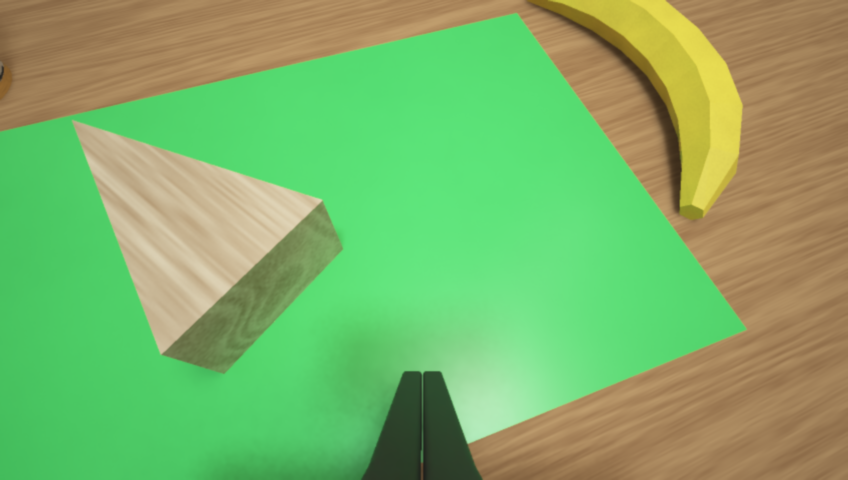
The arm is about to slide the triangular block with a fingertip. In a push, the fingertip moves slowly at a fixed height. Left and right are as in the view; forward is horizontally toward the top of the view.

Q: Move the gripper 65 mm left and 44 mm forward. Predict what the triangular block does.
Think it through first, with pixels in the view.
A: The push goes from [422, 393] to [249, 268].
In the view, it goes mostly left.
The center of mass is at [210, 239]. Projected to the push's height, it's at [206, 235].
The push's line passes through the center of mass.
Pushing left, through the center of mass, slides it with almost no turn.
Answer: It slides along with almost no turn.
